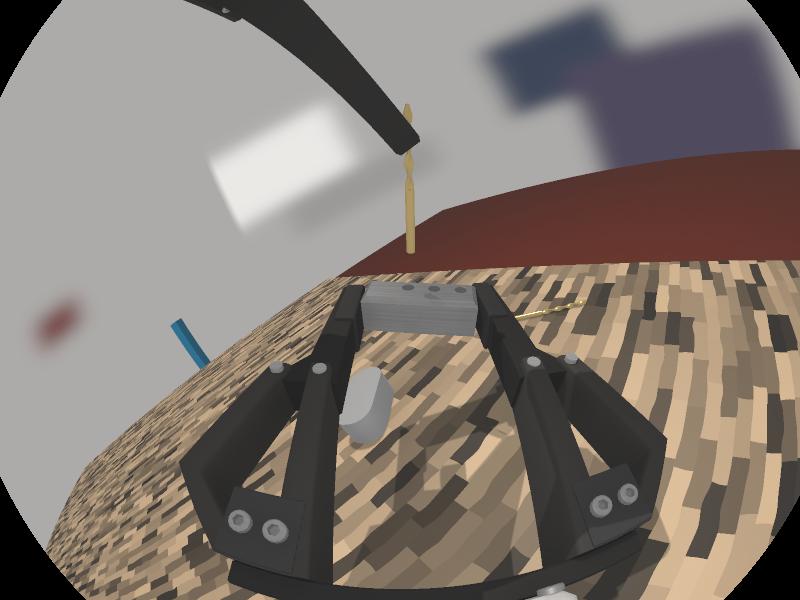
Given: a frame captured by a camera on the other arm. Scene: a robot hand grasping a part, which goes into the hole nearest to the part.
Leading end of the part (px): (410, 252)
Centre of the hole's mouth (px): (408, 287)
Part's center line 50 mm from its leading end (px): (408, 136)
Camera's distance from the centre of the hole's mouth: 13.1 cm
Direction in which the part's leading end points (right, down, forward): [0.03, 0.85, 0.52]
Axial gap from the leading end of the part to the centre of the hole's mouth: 17.7 mm
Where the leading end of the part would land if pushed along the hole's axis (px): (411, 286)
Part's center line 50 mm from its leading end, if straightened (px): (408, 136)
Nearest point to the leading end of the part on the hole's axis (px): (407, 252)
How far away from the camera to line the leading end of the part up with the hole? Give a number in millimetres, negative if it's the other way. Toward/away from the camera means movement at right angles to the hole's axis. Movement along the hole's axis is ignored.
-0.5
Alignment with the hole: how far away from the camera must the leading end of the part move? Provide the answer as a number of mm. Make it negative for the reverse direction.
-0.5
